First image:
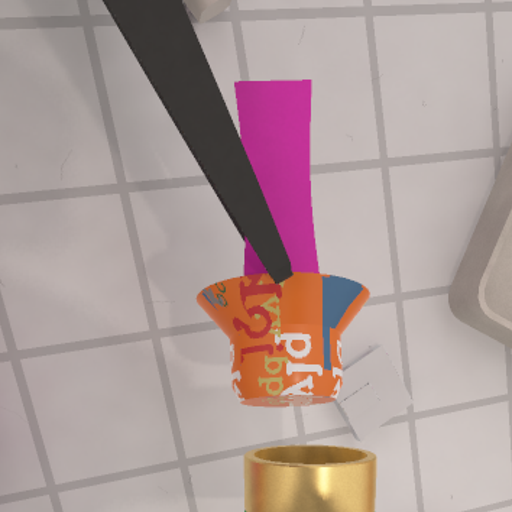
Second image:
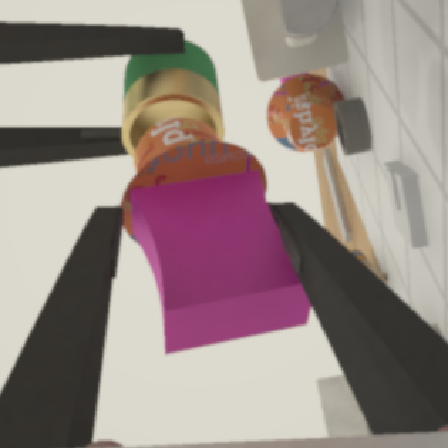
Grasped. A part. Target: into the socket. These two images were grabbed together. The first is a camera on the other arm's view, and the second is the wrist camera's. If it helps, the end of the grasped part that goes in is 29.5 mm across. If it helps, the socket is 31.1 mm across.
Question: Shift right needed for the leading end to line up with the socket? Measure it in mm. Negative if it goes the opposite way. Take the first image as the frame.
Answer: 6

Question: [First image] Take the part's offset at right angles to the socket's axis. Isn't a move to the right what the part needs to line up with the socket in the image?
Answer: Yes

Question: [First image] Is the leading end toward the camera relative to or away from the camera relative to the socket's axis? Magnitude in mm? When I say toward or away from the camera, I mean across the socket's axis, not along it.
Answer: 0 mm

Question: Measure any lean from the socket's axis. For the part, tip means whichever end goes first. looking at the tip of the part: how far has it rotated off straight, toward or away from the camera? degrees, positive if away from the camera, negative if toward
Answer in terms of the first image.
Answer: -11.3°
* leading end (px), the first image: (288, 401)
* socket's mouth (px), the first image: (310, 454)
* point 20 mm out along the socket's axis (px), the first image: (311, 379)
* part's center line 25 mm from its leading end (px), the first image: (284, 306)
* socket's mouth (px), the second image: (173, 135)
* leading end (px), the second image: (175, 149)
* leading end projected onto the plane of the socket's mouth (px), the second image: (173, 122)
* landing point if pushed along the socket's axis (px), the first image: (288, 454)

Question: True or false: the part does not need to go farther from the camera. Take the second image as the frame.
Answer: False
